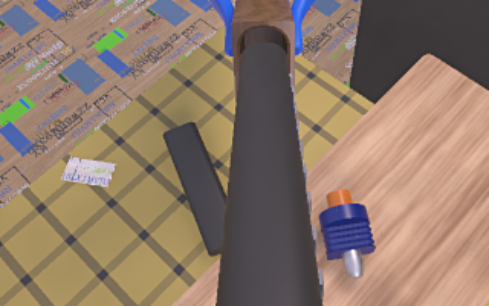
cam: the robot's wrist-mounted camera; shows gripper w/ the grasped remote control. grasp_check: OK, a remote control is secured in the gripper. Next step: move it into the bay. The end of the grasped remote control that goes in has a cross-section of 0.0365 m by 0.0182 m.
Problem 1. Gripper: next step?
It's lined up and straight, so slide it straight in.

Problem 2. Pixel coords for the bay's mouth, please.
(264, 72)

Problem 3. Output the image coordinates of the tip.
(264, 86)

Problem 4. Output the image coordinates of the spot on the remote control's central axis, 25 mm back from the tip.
(265, 115)

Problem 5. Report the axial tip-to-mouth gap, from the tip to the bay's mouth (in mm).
15.3

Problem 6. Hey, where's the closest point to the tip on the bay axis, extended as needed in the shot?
(264, 86)

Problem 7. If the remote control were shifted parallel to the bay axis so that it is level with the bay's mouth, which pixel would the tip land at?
(264, 72)
